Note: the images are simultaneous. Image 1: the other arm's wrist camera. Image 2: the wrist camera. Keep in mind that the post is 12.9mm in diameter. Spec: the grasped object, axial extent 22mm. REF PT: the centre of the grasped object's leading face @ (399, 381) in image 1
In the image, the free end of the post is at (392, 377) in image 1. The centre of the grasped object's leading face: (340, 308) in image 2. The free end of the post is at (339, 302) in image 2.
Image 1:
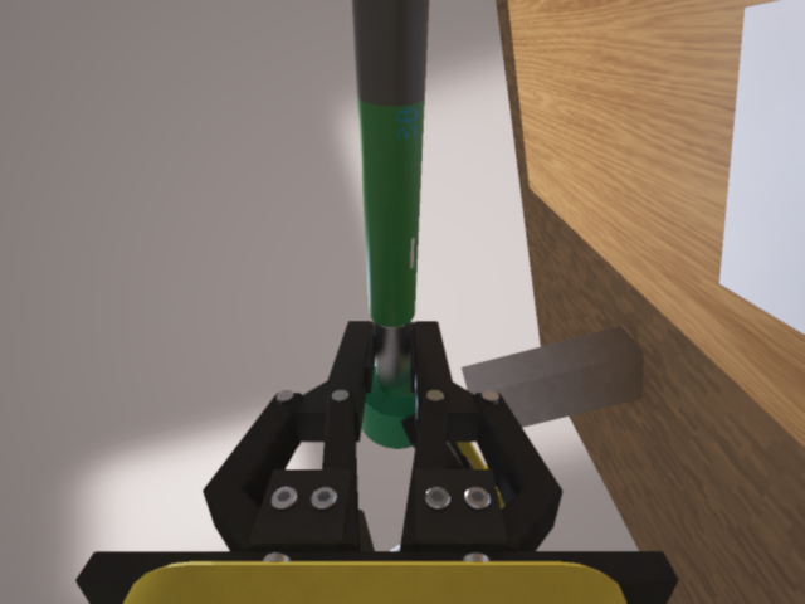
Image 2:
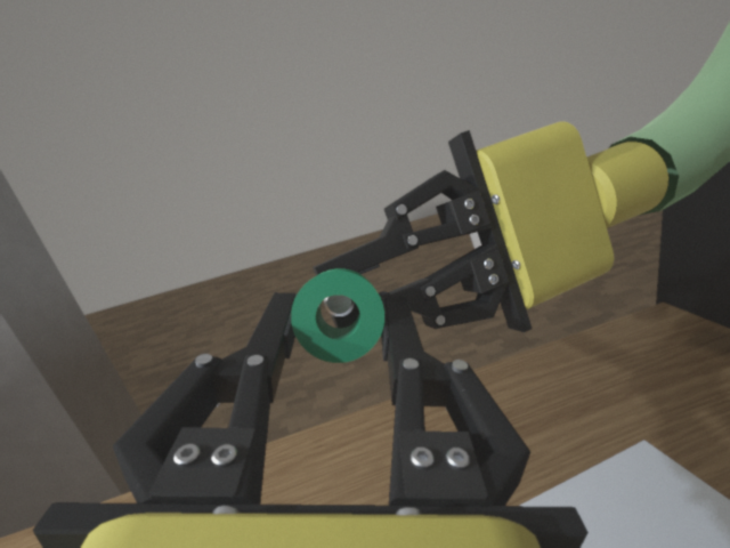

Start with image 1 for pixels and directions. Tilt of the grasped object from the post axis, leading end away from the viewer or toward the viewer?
Away
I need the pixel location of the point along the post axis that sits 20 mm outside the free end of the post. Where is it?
(392, 407)
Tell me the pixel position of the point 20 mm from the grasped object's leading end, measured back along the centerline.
(397, 411)
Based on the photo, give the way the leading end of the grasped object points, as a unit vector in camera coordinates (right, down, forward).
[0.05, -0.77, -0.64]
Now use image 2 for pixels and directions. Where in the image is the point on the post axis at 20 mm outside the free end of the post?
(335, 310)
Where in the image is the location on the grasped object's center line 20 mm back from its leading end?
(338, 316)
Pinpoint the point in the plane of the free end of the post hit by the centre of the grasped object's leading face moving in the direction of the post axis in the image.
(340, 307)
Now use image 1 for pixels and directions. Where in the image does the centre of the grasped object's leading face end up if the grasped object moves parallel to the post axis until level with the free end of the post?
(399, 377)
